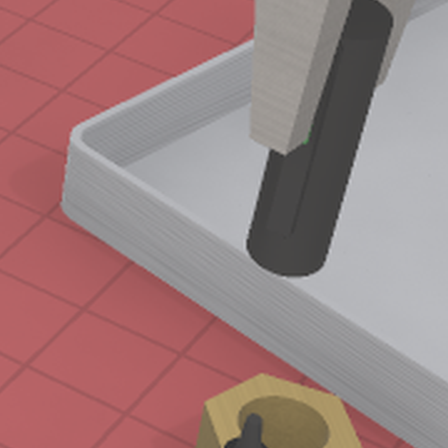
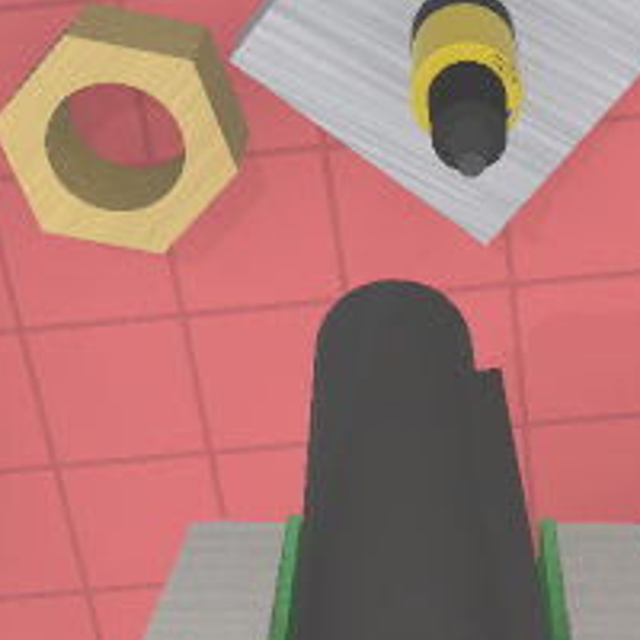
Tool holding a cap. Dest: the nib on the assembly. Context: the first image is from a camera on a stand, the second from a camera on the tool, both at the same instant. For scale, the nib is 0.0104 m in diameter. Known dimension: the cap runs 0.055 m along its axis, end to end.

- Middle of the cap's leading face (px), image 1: [285, 251]
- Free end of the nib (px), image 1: [254, 418]
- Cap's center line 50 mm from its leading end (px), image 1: [342, 39]
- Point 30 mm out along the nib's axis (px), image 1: [280, 299]
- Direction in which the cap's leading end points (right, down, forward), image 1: [-0.06, 0.78, 0.63]
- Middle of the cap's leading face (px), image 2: [393, 349]
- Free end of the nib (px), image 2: [471, 165]
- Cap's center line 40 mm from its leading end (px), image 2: [402, 600]
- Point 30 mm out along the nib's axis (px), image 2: [479, 285]
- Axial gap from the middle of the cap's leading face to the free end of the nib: 34 mm
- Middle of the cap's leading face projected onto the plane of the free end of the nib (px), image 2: [400, 203]
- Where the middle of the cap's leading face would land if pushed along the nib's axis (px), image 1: [257, 387]
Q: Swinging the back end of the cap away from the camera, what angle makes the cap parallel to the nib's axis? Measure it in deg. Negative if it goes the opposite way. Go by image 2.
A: 4
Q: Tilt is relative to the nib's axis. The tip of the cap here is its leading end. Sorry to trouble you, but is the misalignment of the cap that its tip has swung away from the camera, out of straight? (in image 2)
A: Yes
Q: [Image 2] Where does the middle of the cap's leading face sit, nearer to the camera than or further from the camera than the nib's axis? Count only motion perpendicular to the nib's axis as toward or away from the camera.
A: Further
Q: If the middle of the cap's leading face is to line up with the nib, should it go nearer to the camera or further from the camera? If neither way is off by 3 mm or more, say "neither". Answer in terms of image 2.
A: Nearer
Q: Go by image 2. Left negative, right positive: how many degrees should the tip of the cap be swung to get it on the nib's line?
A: 2°
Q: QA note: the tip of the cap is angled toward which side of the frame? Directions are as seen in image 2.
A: Left
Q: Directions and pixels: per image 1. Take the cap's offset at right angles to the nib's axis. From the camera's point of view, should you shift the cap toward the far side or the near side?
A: The near side
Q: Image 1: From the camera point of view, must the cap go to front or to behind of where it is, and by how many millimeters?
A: To front, 10 mm
